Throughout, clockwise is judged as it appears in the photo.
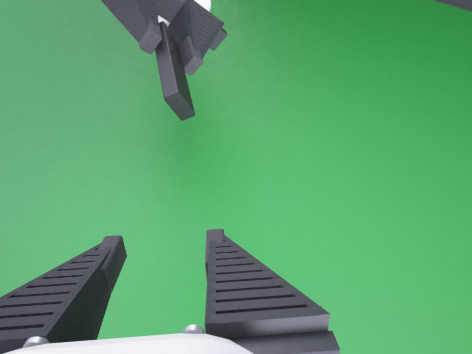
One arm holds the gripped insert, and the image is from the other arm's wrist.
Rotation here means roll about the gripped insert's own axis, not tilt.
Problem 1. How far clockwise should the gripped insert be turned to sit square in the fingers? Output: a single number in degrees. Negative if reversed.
-29
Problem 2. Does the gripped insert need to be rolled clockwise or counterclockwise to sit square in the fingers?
Counterclockwise
